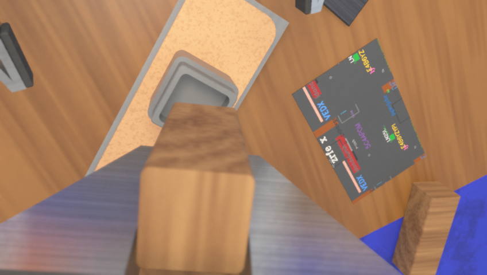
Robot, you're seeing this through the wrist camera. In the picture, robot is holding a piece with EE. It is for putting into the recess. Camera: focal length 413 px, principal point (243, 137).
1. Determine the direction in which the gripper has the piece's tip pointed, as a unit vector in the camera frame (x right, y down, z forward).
[-0.07, -0.27, 0.96]
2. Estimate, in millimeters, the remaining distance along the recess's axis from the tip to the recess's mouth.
Hard to tell from nearly end-on: probably 25 to 43 mm. A look from the side would settle it.
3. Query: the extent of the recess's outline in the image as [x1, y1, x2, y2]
[156, 71, 231, 143]
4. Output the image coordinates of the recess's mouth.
(194, 108)
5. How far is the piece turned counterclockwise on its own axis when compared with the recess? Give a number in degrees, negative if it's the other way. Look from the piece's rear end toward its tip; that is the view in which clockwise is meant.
+24
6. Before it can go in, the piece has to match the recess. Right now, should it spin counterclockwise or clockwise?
clockwise
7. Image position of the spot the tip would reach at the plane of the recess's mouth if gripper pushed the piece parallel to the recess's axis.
(197, 108)
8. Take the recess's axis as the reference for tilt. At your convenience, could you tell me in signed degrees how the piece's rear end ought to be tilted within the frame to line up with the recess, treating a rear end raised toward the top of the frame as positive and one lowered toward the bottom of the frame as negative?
-3°
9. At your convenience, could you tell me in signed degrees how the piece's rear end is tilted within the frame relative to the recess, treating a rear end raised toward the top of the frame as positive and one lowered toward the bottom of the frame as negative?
+3°
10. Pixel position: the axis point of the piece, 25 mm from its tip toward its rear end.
(200, 160)
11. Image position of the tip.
(202, 135)
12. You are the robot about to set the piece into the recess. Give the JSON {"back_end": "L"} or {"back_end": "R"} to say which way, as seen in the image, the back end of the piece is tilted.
{"back_end": "L"}
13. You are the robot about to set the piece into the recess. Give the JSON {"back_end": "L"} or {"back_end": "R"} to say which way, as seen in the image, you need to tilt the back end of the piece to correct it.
{"back_end": "R"}
